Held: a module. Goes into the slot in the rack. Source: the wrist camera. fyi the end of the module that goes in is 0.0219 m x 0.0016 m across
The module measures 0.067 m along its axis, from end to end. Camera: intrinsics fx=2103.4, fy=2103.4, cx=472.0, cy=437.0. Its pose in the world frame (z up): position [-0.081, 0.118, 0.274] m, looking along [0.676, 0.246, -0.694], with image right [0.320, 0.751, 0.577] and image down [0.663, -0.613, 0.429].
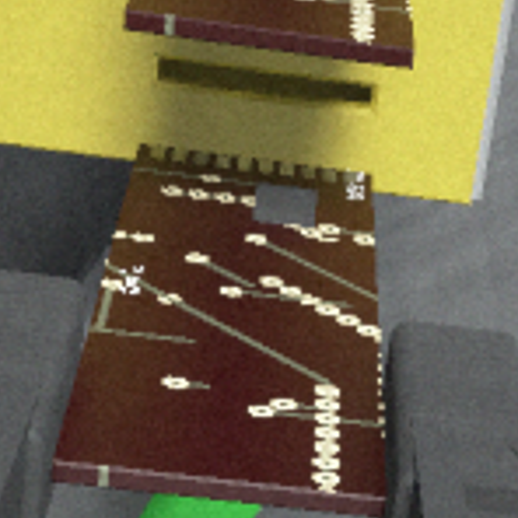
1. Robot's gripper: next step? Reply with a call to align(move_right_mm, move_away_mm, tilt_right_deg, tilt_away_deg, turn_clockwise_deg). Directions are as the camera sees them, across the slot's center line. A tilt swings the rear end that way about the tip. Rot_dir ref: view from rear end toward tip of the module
align(0.0, 0.1, 0, 0, 0)
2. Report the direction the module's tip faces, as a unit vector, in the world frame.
[0.30, 0.44, -0.84]
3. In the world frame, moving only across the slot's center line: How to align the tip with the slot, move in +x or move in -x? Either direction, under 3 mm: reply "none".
none
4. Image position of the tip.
[255, 165]
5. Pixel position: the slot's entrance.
[265, 85]
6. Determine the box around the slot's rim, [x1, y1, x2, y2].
[156, 59, 373, 111]
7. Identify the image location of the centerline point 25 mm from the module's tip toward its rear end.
[245, 261]
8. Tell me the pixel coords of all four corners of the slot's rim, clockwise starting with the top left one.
[158, 59], [373, 88], [370, 111], [156, 82]
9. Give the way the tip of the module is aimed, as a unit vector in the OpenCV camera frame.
[-0.06, -0.43, 0.90]
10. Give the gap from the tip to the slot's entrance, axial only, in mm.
27
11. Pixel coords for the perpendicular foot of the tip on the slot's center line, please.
[255, 166]
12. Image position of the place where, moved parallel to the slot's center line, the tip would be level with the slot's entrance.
[265, 84]
